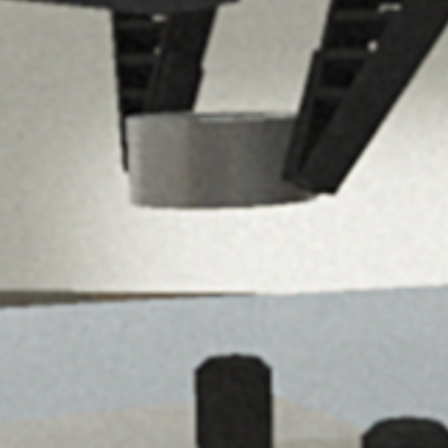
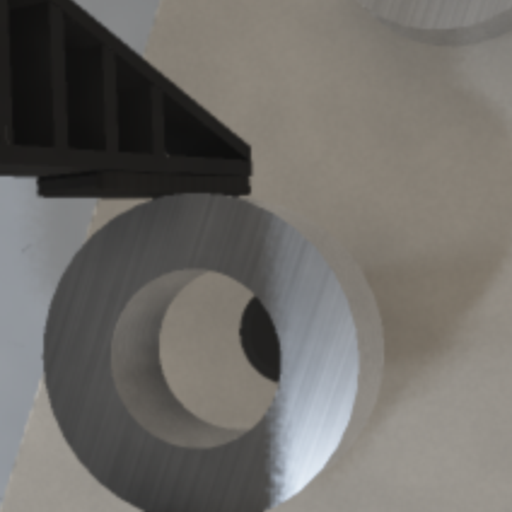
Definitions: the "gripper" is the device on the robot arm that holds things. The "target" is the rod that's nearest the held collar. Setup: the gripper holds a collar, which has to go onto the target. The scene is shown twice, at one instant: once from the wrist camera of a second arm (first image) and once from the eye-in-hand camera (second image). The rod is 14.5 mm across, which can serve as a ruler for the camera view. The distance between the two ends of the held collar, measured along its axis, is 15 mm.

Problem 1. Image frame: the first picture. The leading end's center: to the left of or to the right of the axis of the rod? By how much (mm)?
1 mm left
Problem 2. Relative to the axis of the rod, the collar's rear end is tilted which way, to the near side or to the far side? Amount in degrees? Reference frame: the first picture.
0 degrees
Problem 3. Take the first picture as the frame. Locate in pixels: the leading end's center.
[224, 201]
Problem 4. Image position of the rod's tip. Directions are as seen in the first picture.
[232, 358]
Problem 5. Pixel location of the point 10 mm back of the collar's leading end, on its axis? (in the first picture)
[223, 145]
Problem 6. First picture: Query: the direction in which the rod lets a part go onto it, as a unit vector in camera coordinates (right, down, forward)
[0.03, 0.99, 0.12]
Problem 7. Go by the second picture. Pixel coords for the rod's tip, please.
[286, 333]
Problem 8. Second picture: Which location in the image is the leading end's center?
[235, 348]
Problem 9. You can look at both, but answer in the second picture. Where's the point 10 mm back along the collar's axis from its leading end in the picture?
[209, 354]
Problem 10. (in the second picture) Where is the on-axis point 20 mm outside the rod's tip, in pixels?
[247, 342]
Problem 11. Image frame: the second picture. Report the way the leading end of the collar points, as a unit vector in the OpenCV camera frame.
[0.33, -0.02, 0.94]
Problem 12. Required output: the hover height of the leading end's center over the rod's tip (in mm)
29
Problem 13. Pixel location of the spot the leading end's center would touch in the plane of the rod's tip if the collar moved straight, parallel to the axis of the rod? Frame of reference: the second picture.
[294, 334]
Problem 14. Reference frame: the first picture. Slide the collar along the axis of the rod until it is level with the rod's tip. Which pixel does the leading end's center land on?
[228, 359]
